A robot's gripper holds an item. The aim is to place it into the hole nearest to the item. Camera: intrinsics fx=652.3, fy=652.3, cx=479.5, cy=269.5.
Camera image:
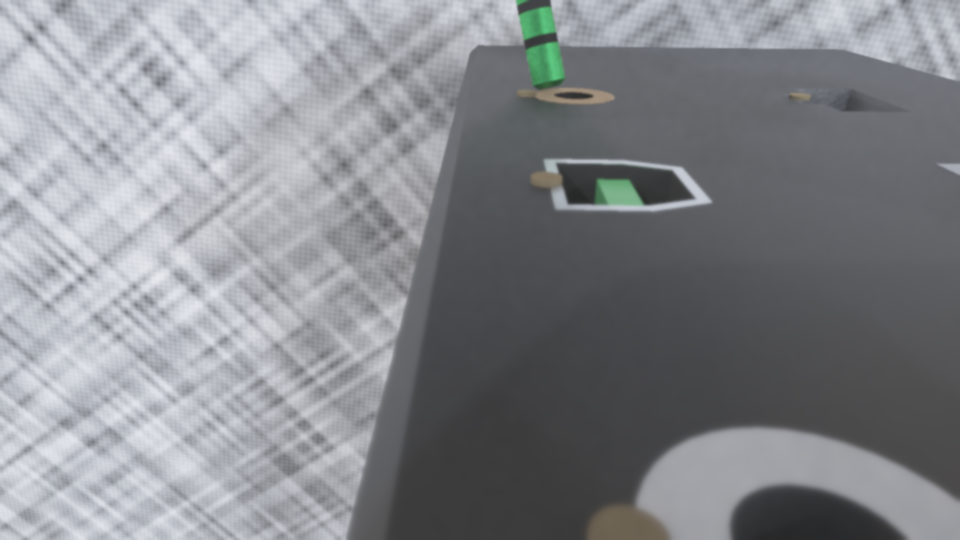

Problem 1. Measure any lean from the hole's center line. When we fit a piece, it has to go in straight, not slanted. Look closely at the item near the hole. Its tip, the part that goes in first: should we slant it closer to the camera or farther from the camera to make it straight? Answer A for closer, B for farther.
B

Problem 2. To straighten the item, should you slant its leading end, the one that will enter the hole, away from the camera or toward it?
away

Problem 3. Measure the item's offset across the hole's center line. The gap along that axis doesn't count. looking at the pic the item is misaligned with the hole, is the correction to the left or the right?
to the right

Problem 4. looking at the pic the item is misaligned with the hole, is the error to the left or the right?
to the left

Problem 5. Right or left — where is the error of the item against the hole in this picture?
Left

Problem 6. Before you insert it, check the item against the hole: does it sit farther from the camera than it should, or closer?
Farther

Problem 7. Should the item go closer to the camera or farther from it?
Closer

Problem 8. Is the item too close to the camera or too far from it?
Too far

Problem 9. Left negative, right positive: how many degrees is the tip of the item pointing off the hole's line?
15°
